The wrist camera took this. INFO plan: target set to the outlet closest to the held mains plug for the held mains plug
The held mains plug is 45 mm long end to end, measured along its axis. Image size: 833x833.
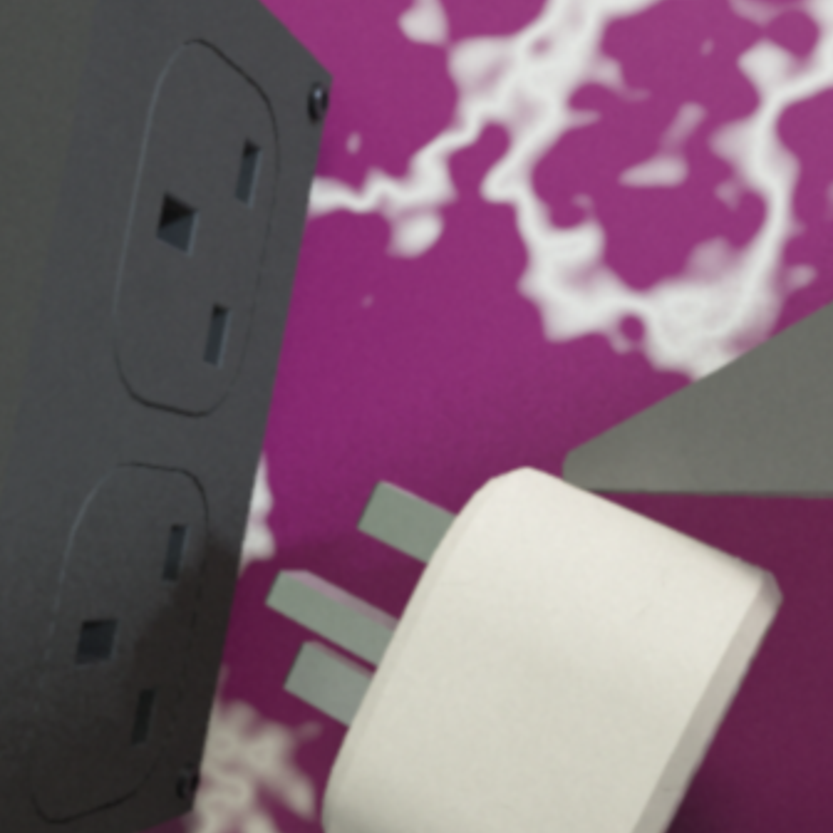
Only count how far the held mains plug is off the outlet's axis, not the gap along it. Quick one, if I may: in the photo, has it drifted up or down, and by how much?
Up, 12 mm

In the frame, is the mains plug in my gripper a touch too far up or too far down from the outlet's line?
up

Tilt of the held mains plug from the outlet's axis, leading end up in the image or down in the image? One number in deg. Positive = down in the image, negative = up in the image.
-14.3

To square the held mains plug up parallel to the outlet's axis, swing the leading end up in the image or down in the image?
down

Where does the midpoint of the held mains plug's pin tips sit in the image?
(306, 584)

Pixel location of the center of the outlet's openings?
(127, 639)

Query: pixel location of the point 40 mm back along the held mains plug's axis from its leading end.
(639, 763)

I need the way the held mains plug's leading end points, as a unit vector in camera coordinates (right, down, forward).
[-0.78, -0.40, 0.48]

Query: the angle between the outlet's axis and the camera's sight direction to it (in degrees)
63.9°

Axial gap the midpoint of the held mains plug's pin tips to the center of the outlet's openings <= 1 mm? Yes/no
no

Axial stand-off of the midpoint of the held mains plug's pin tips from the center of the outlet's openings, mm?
22 mm

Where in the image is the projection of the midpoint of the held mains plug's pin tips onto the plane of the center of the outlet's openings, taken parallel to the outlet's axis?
(146, 546)
